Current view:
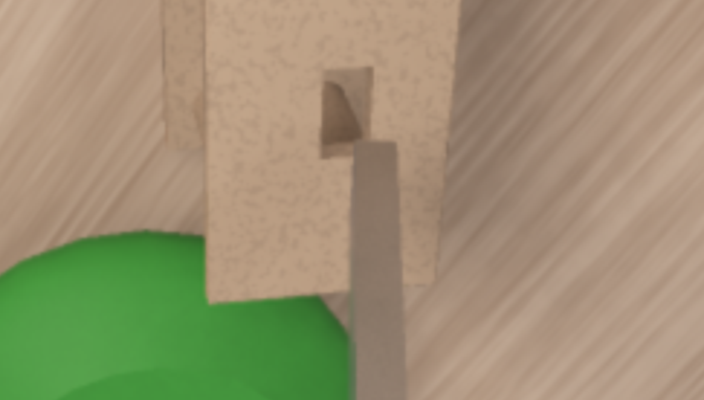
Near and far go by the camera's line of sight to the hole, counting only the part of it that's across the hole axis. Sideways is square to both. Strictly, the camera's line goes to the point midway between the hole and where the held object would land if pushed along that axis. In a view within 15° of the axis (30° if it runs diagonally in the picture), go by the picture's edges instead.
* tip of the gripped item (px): x=372, y=179
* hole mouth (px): x=346, y=113
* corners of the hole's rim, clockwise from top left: x=323, y=69, x=374, y=66, x=369, y=156, x=319, y=159
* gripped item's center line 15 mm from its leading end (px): x=374, y=284
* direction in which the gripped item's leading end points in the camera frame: [-0.01, -0.69, 0.73]
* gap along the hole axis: 12.5 mm
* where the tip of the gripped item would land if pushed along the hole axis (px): x=343, y=114

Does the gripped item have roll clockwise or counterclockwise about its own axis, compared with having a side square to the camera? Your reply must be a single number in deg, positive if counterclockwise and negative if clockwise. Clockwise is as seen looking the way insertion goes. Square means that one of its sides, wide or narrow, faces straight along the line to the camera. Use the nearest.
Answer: -5

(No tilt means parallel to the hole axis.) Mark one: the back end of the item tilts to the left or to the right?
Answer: left

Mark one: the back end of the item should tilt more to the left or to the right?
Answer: right
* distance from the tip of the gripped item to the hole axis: 0.4 mm
